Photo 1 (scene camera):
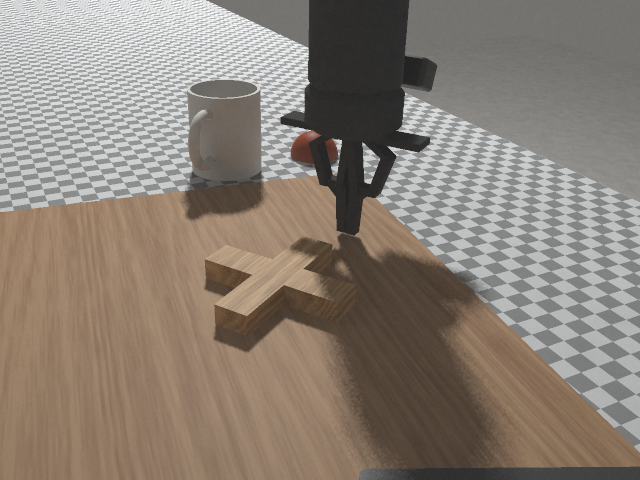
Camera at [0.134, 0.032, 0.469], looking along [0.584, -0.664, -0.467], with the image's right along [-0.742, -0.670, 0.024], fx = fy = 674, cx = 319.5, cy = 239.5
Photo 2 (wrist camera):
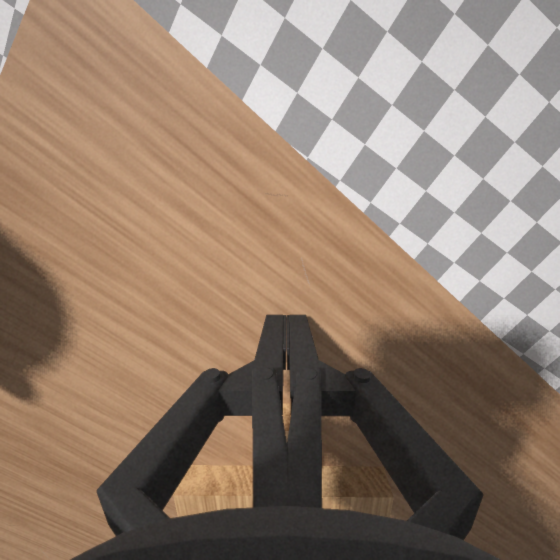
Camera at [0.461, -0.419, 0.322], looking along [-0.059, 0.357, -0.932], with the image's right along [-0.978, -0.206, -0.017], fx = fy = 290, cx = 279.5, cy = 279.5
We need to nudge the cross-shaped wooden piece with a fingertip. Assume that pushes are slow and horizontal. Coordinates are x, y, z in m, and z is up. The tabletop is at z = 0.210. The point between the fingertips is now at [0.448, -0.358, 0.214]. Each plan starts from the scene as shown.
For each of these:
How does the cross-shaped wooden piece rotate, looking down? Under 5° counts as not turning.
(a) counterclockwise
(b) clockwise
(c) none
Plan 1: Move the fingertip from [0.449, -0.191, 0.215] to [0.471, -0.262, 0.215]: b
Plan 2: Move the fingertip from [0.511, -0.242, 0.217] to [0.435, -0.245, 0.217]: a
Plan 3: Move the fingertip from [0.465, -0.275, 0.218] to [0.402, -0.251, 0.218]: b
